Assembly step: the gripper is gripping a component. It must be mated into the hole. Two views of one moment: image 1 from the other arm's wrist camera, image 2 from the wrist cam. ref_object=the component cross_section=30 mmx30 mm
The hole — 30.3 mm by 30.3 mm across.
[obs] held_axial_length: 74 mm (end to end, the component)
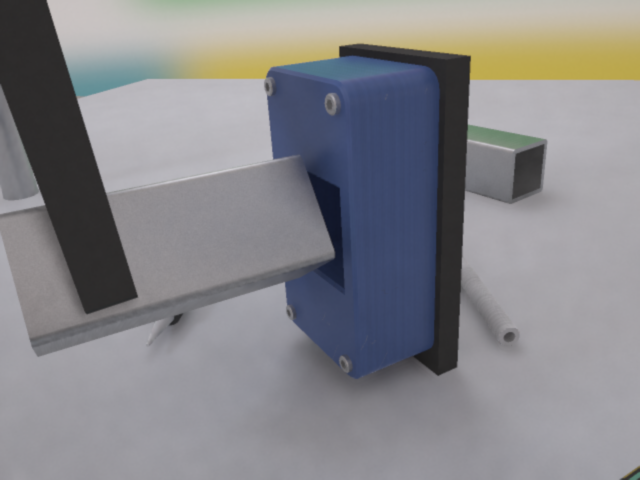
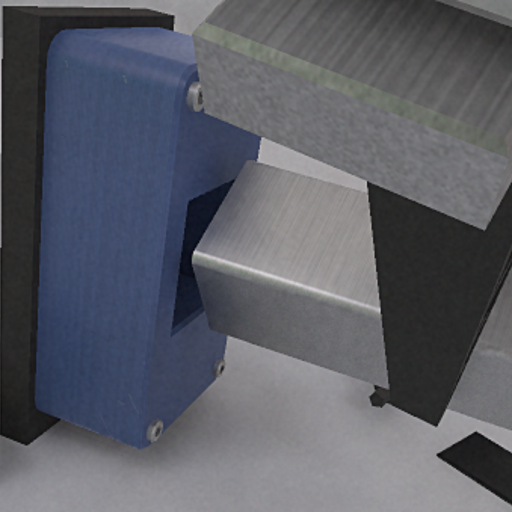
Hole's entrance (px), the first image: (313, 224)
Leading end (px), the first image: (298, 219)
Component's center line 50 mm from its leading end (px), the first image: (121, 264)
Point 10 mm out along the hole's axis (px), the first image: (282, 233)
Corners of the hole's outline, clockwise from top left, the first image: (285, 163), (338, 189), (343, 291), (293, 253)
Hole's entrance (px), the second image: (211, 251)
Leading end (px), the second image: (229, 247)
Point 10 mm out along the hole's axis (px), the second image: (250, 264)
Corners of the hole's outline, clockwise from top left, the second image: (189, 203), (247, 176), (228, 289), (172, 332)
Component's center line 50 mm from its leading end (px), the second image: (439, 312)
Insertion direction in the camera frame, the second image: [-0.93, -0.32, 0.19]
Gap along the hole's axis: 4.5 mm
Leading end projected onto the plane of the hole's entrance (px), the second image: (212, 241)
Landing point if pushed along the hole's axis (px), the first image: (312, 216)
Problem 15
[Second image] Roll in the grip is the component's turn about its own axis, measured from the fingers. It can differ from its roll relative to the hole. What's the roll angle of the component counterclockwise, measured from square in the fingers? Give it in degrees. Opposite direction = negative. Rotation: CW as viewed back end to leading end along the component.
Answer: -1
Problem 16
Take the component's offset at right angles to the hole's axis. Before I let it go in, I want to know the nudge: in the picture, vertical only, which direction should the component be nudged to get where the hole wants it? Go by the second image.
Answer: Down
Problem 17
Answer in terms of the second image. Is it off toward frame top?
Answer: Yes
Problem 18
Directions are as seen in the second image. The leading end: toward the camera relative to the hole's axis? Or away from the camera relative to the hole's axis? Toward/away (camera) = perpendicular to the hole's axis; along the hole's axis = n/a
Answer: Toward
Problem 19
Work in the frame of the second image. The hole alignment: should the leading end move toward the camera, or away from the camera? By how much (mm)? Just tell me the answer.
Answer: Away, 1.4 mm
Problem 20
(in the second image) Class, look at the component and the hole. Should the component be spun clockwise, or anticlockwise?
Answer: clockwise
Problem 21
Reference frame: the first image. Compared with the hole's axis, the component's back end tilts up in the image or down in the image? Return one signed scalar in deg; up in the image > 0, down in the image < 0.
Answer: 1
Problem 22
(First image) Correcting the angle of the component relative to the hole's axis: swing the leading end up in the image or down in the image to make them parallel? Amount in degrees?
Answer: Up, 1°
